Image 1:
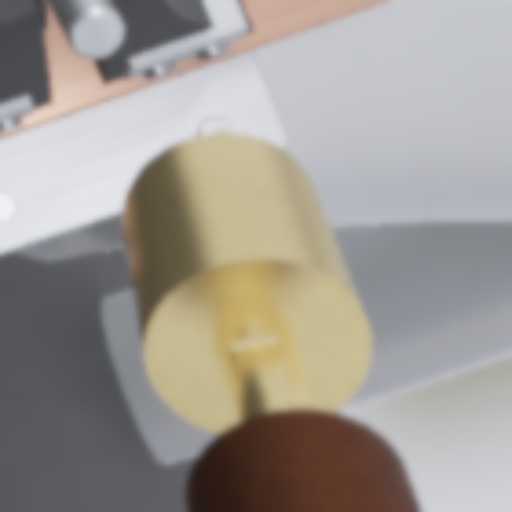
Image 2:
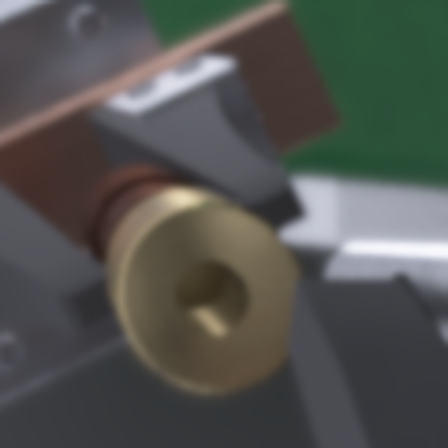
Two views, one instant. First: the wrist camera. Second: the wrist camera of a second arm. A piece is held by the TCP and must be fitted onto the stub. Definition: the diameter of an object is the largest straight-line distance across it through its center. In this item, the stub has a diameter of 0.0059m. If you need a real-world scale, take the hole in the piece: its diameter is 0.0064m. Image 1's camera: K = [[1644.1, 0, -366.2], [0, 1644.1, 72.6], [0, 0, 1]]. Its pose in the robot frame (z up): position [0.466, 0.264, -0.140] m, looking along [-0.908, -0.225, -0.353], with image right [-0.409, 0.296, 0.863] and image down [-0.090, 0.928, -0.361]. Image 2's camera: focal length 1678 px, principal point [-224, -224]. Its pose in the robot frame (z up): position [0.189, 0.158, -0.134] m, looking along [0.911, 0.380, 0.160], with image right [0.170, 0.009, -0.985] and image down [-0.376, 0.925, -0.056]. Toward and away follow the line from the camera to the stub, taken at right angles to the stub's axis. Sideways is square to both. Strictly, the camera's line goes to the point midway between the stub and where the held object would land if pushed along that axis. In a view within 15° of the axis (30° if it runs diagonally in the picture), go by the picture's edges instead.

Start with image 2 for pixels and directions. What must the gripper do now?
Tilt the piece's rear end 5° down in the image and 8° toward the camera, pivoting on its leading end. Shift the piece 1.9 mm up in the image and 1.9 mm away from the camera. Then guide it straight on.
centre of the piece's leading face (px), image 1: [218, 213]
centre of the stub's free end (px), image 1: [96, 35]
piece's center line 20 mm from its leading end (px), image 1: [255, 345]
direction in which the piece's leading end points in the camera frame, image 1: [0.18, -0.43, 0.89]
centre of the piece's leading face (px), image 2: [212, 296]
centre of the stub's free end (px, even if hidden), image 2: [365, 286]
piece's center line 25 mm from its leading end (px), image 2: [185, 269]
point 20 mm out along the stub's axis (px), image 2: [281, 280]
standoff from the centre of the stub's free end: 34.6 mm
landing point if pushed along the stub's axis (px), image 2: [338, 312]
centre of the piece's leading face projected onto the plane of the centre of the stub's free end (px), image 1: [119, 42]
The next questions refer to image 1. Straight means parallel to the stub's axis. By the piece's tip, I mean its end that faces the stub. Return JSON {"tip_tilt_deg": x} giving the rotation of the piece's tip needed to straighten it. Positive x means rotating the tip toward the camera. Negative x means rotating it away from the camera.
{"tip_tilt_deg": 6}
